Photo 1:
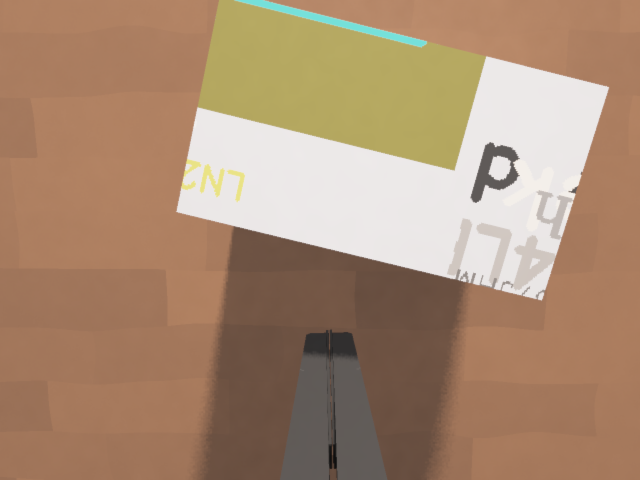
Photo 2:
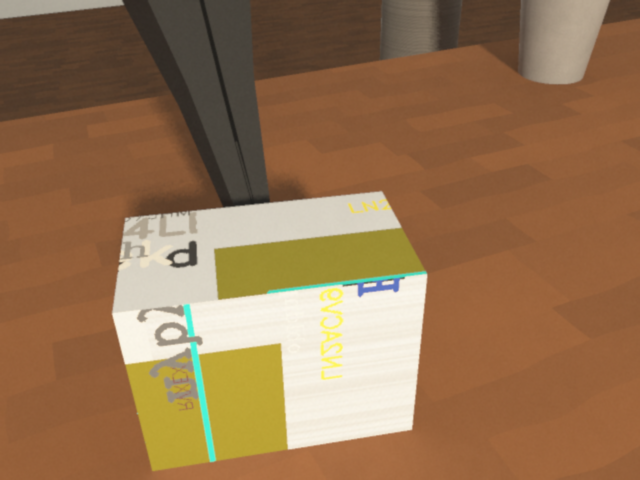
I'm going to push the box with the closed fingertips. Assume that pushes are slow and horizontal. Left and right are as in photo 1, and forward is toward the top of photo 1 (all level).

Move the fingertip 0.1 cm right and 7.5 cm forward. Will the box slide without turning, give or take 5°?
No

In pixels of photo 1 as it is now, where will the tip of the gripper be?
(334, 87)

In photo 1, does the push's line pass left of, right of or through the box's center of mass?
Left of it

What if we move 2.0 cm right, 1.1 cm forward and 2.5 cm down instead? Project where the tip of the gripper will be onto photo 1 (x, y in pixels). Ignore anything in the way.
(385, 290)

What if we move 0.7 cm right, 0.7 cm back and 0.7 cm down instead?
(350, 359)

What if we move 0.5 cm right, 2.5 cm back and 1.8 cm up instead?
(348, 458)

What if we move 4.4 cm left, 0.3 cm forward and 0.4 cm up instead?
(177, 340)
